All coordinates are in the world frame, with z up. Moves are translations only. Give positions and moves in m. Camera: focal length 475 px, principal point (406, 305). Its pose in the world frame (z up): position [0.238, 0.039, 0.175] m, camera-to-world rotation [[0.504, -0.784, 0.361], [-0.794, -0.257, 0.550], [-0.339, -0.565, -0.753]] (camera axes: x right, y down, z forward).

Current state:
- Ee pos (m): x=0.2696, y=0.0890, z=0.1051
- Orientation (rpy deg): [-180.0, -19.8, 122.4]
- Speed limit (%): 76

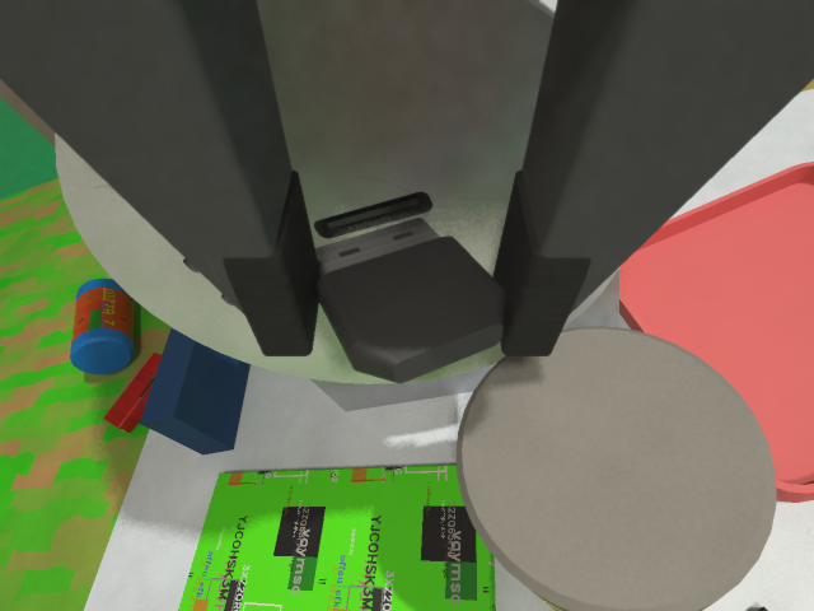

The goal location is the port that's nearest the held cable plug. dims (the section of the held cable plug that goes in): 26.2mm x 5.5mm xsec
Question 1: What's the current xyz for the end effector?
x=0.2696, y=0.0890, z=0.1051
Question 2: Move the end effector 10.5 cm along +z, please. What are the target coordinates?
x=0.2696, y=0.0890, z=0.2101
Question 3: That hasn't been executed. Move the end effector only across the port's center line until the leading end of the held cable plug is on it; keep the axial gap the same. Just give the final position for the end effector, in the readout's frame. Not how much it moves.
x=0.2702, y=0.0881, z=0.1068
